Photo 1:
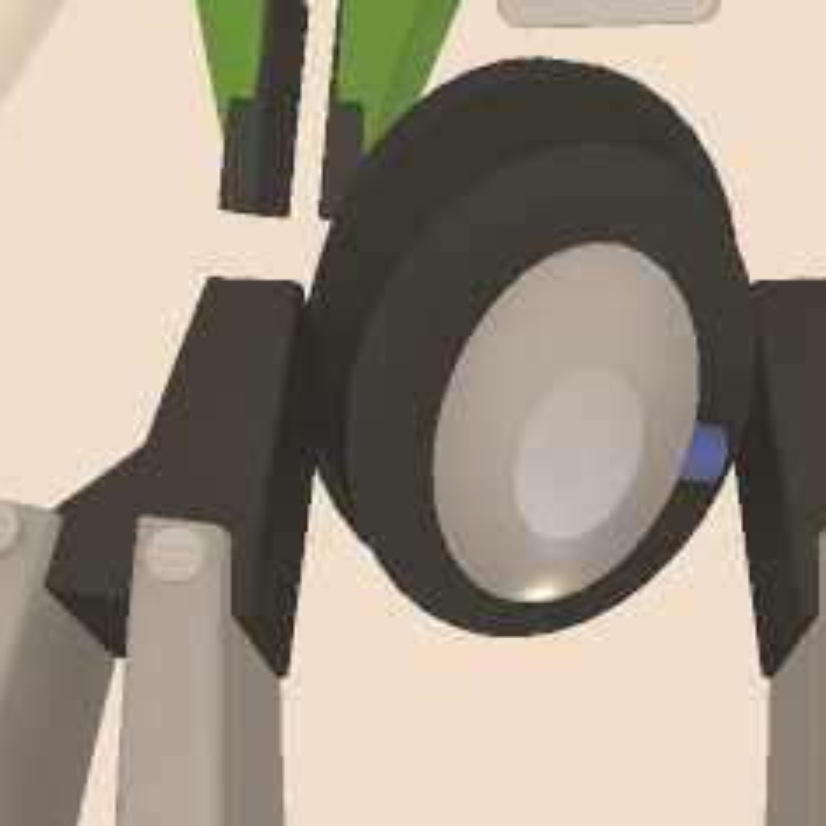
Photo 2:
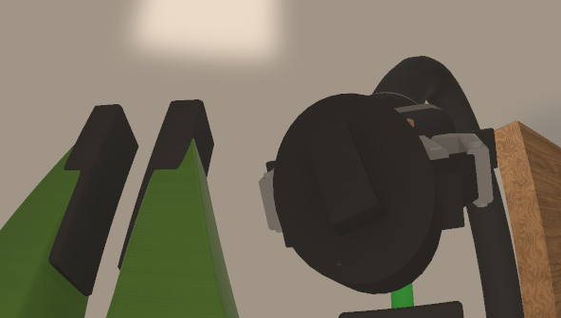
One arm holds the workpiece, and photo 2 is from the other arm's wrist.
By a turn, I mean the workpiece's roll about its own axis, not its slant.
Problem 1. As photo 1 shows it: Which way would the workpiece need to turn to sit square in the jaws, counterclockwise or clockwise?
Counterclockwise
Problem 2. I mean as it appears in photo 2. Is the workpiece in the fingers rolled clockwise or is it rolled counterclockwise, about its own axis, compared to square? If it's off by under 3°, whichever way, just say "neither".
Counterclockwise
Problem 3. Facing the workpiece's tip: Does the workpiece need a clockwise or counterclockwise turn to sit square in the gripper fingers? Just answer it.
Clockwise
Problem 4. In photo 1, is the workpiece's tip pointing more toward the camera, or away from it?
Away
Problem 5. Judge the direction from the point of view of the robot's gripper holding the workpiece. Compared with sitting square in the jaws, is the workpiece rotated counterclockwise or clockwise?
Clockwise
